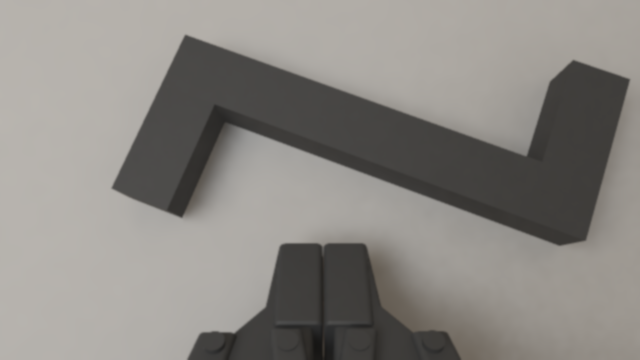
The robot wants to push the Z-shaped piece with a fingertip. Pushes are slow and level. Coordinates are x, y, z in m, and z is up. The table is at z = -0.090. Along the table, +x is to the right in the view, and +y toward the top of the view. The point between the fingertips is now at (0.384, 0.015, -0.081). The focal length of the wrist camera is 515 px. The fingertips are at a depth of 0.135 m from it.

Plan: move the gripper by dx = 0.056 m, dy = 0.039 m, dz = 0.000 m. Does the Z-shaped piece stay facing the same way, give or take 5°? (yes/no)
no

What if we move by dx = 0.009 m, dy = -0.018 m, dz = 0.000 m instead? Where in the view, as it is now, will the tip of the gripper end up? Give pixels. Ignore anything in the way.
(357, 342)
